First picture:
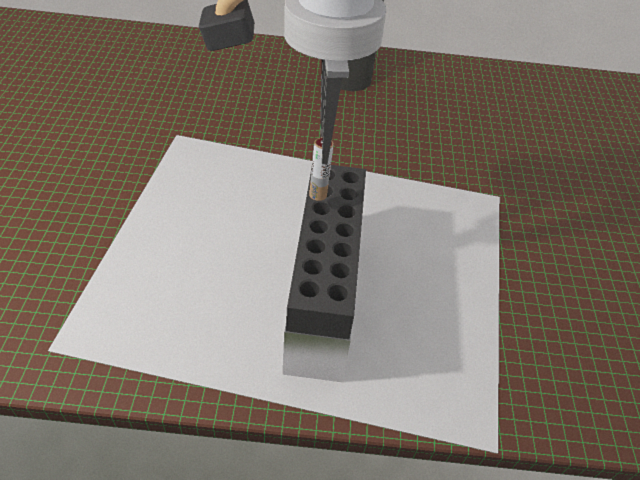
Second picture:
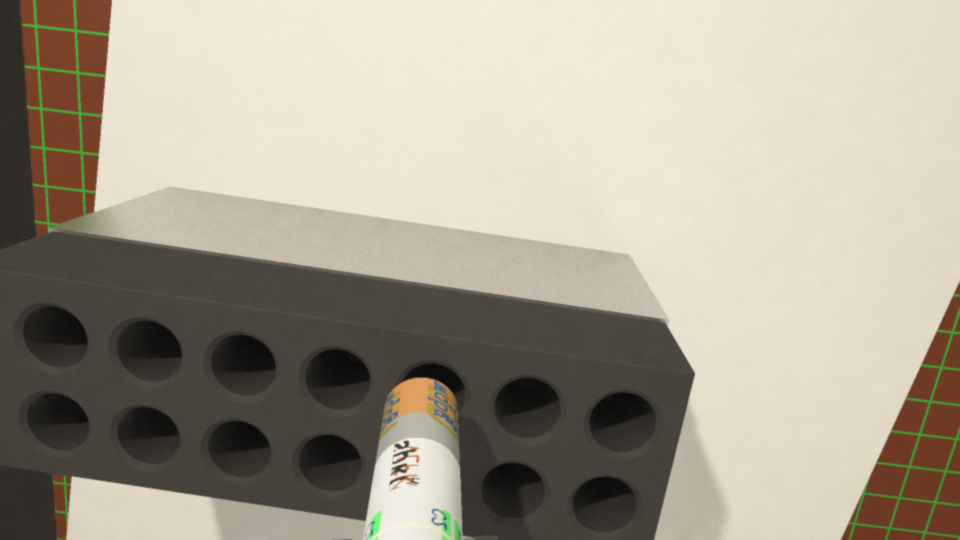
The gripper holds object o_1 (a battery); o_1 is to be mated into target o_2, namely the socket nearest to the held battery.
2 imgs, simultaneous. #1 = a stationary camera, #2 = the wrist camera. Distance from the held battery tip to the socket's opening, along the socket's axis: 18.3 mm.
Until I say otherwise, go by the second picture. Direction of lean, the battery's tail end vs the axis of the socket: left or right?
Right
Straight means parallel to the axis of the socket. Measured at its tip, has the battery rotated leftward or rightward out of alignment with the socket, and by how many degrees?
Leftward, 5.8°
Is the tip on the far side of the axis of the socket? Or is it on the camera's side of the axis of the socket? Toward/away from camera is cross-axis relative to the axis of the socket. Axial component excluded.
Camera's side
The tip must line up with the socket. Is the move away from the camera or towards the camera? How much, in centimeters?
Away, 0.5 cm
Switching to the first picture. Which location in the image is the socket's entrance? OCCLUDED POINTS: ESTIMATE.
(321, 207)
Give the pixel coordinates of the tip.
(318, 195)
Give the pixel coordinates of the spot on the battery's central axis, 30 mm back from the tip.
(320, 171)
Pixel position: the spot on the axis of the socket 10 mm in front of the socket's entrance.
(322, 200)
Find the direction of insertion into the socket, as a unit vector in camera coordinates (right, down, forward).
[-0.07, 0.66, 0.75]
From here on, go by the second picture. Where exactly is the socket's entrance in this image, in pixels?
(431, 396)
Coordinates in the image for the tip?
(421, 409)
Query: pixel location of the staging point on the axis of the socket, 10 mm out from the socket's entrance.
(427, 413)
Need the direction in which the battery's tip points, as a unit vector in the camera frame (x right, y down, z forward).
[-0.05, -0.30, 0.95]
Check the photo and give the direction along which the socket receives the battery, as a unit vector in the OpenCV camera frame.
[0.05, -0.28, 0.96]
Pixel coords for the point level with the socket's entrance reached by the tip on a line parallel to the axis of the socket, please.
(429, 379)
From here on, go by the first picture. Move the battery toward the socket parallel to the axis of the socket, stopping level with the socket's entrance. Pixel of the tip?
(316, 207)
